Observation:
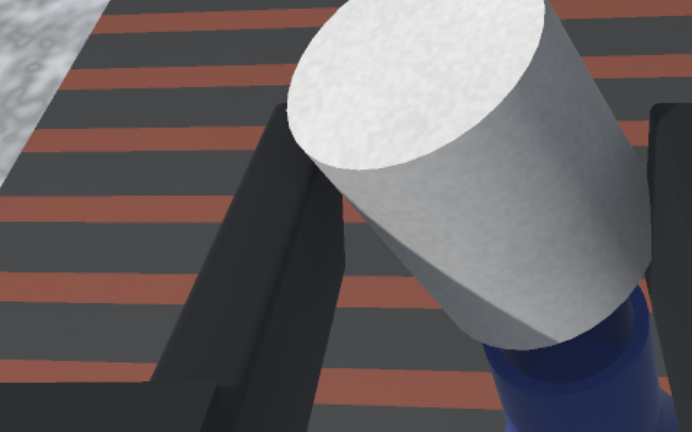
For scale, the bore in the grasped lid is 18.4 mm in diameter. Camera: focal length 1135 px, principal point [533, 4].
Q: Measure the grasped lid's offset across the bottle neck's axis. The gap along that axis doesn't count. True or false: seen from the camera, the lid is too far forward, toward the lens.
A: False
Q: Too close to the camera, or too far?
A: Too far.
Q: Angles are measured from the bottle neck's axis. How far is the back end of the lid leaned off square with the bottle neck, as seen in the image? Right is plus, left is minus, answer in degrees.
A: -14.8°
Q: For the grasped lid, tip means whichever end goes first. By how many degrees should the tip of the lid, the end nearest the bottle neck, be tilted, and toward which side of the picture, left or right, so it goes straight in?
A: 14.8° to the left
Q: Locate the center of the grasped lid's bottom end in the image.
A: [546, 240]
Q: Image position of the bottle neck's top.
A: [564, 320]
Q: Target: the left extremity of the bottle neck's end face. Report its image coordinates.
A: [481, 339]
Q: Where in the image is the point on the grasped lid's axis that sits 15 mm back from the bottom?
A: [479, 145]
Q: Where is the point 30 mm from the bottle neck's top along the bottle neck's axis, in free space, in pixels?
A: [517, 115]
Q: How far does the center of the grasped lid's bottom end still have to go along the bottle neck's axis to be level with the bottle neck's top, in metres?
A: 0.0108 m
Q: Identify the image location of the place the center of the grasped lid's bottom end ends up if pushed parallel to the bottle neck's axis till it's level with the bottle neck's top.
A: [561, 305]
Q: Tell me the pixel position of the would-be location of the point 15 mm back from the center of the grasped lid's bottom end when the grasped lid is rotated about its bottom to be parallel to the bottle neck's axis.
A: [522, 133]
